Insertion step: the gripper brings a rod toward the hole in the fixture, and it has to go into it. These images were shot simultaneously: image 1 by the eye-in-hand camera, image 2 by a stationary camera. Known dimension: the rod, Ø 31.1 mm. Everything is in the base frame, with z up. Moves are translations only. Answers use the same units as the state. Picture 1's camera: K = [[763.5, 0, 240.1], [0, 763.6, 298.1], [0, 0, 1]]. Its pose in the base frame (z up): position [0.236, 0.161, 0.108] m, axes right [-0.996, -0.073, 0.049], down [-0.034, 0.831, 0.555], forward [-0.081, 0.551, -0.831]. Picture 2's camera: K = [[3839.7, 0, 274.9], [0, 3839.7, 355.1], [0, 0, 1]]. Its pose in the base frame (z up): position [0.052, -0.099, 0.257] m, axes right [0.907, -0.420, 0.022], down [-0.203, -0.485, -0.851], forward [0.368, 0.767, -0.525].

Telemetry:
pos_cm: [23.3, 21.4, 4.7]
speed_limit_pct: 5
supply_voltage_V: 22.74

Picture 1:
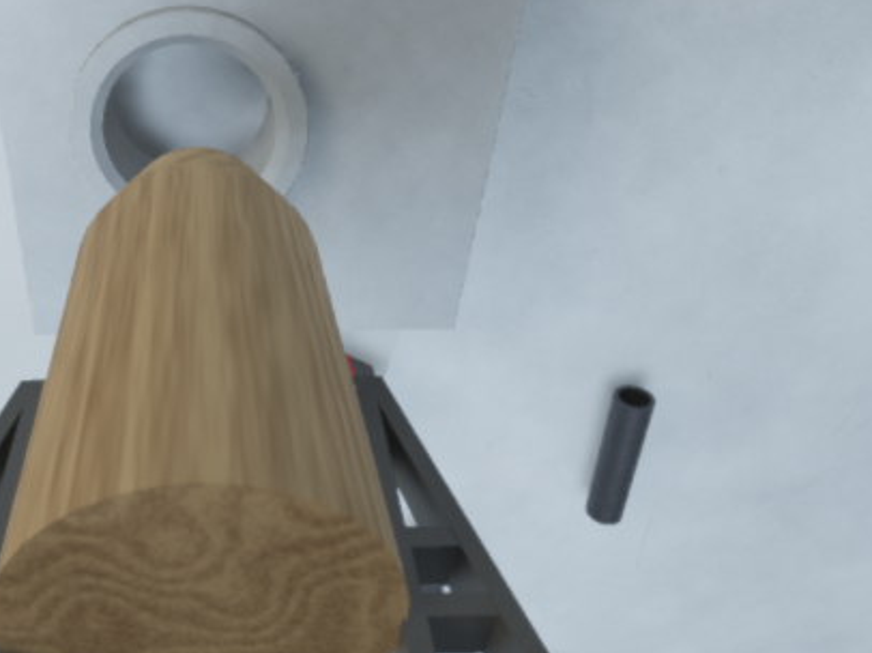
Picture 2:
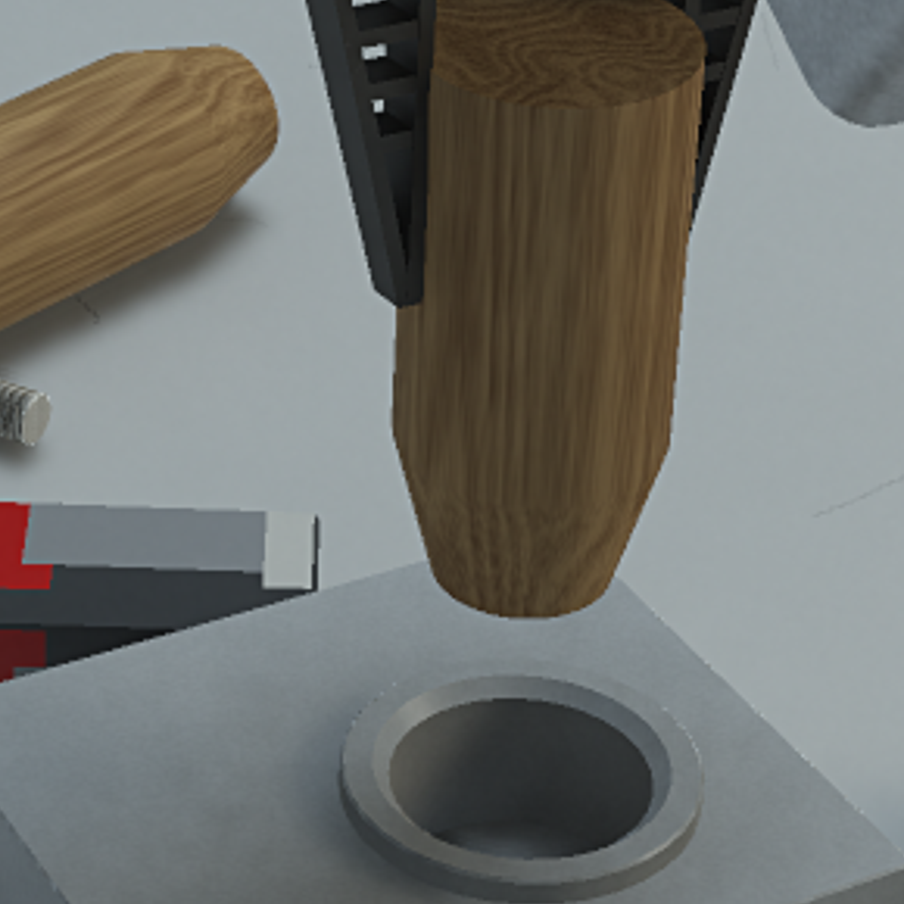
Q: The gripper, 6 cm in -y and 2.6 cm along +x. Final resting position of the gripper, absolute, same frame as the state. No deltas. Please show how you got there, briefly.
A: Now at [23.3, 21.4, 4.7]
Move by [2.6, -6.0, 0.0]
x: 23.3 + 2.6 = 25.9
y: 21.4 - 6.0 = 15.4
z: 4.7 + 0.0 = 4.7
Final answer: [25.9, 15.4, 4.7]
